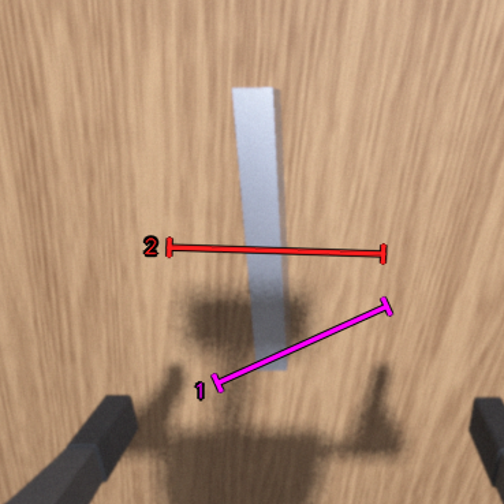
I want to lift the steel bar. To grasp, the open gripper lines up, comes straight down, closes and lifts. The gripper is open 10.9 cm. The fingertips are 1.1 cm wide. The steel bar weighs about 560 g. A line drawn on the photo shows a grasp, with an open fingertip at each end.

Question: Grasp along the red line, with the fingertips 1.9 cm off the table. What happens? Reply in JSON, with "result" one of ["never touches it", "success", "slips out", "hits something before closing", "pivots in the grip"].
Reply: {"result": "success"}
